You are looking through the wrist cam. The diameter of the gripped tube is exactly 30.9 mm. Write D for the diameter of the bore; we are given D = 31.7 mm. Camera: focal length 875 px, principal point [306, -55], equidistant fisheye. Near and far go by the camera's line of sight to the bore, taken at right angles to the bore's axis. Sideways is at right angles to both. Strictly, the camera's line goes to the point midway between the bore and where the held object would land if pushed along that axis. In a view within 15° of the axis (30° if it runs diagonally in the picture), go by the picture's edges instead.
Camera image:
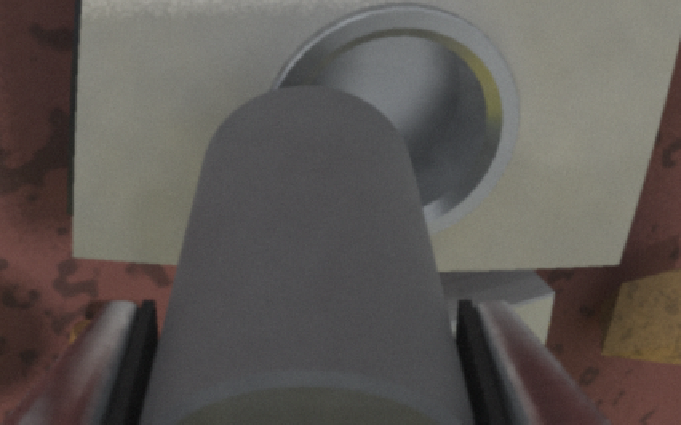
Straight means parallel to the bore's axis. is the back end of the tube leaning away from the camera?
no
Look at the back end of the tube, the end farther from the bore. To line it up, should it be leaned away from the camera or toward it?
Away
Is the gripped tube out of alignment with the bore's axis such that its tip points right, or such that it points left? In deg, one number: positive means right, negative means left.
8
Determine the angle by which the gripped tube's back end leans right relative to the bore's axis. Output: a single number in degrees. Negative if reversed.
-8
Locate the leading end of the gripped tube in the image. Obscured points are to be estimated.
[306, 183]
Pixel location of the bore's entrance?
[395, 135]
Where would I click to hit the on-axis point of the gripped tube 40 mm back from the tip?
[307, 356]
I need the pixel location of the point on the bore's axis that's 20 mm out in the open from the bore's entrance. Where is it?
[430, 196]
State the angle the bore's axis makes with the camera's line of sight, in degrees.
29°
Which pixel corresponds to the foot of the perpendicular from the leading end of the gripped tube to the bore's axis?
[409, 159]
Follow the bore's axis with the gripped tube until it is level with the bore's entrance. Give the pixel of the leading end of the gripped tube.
[298, 157]
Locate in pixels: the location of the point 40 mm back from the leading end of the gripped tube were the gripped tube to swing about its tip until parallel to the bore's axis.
[362, 355]
